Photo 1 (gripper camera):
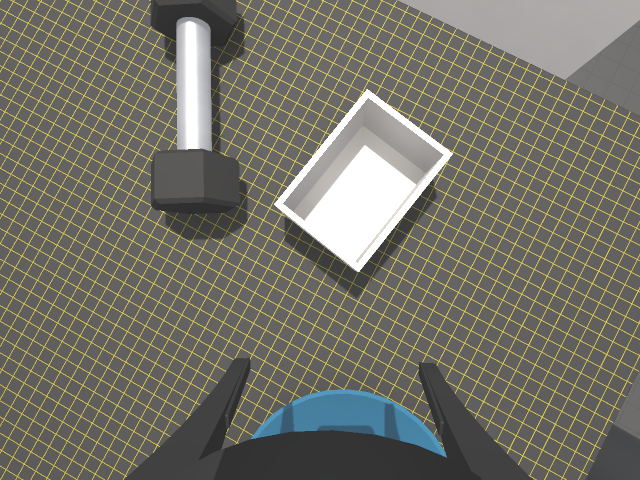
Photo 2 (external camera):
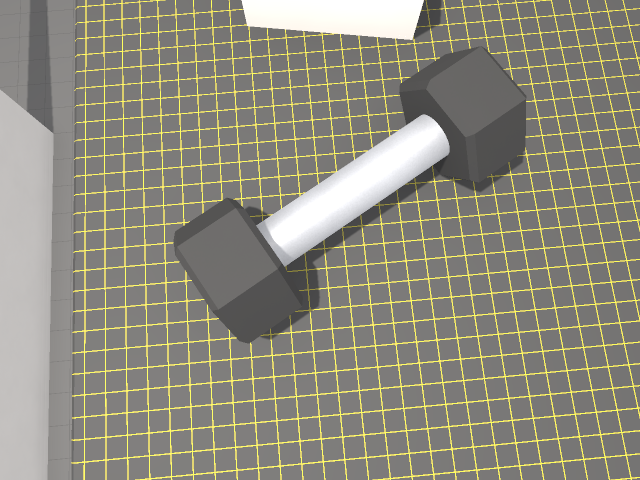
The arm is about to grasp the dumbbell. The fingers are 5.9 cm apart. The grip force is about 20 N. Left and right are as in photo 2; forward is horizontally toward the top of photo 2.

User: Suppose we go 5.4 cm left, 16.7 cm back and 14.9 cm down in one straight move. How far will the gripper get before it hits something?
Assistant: About 15.9 cm
